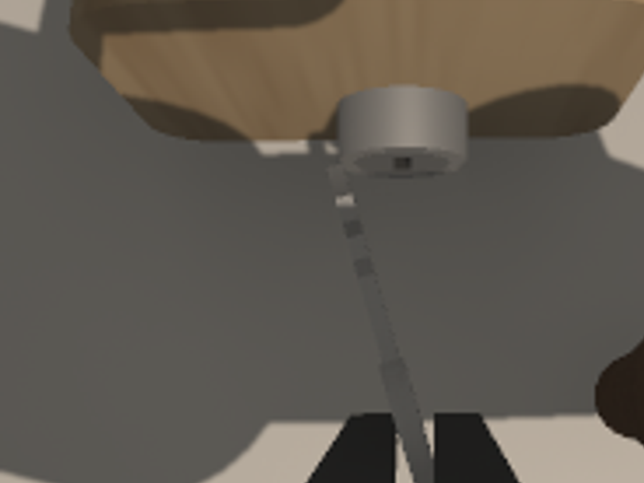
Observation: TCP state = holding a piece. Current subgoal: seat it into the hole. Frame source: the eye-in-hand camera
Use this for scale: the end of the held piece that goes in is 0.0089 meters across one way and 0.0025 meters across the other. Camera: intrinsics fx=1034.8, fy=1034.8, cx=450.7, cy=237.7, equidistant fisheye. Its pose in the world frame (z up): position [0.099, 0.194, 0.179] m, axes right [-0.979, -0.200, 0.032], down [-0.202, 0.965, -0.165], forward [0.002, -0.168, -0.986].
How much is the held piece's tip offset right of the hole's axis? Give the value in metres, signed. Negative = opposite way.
-0.0103

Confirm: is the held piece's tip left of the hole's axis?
Yes

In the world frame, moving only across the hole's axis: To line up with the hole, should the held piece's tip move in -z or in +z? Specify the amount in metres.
Hard to tell from this view: probably between 0.0120 m -z and 0.0020 m -z. A closer look or another angle would help.

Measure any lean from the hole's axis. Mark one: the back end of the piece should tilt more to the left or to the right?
left

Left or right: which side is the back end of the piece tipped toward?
Right

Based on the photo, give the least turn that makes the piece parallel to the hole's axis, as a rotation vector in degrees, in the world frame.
[-7, -1, -16]

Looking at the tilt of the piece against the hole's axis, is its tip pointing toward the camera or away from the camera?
Away

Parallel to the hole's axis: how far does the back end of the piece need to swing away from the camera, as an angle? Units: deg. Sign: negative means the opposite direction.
8

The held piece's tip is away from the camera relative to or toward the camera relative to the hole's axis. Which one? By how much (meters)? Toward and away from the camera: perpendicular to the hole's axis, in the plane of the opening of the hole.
Can't tell exactly from this view: somewhere between 0.0080 m toward and 0.0020 m away. I'd look again from closer, or from another side.

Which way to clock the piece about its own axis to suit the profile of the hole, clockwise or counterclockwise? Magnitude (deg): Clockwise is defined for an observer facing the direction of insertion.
Can't tell exactly from this view: somewhere between 15 deg clockwise and 13 deg counterclockwise. I'd look again from closer, or from another side.

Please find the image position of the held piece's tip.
[335, 168]

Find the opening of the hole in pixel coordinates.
[402, 163]

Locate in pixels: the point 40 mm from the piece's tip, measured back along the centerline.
[409, 422]

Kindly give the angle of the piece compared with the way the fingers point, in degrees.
62 deg

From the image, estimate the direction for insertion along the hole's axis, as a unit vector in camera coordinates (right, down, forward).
[-0.02, -0.99, 0.16]

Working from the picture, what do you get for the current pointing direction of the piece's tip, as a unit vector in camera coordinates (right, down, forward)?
[-0.29, -0.92, 0.26]

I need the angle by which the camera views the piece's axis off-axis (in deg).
69 deg

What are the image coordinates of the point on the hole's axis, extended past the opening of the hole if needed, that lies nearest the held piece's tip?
[402, 176]

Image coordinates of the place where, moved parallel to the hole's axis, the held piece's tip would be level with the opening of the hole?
[336, 155]

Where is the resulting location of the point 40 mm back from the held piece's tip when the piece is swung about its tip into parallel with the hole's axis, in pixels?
[336, 434]
